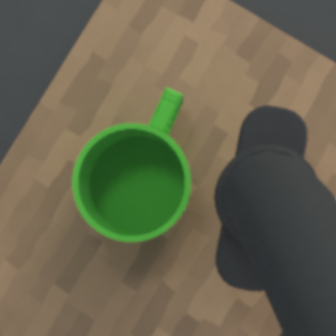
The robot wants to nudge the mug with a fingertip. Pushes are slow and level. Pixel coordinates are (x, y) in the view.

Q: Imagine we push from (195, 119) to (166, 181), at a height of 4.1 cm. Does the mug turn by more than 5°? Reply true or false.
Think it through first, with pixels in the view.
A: In the view, it goes mostly down.
The center of mass is at (139, 175).
The push's line passes right of the center of mass.
Pushing down, right of the center of mass, turns it clockwise.
Answer: true
